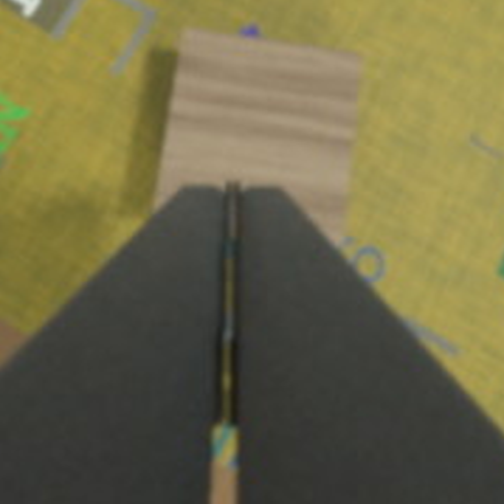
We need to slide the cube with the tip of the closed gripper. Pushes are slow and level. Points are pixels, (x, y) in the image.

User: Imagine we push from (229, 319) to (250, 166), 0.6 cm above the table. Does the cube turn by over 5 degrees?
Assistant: No

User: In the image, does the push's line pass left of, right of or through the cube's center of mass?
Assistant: Through it

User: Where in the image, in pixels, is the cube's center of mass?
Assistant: (258, 137)

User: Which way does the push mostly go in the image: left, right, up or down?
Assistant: up
